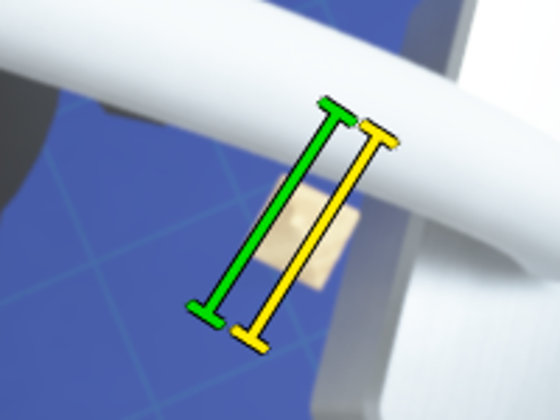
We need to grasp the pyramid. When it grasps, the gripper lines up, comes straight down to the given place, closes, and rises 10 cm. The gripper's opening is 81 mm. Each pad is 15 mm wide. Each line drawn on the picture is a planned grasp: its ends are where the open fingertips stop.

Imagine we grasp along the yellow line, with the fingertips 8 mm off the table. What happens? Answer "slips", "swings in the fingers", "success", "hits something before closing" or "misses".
slips
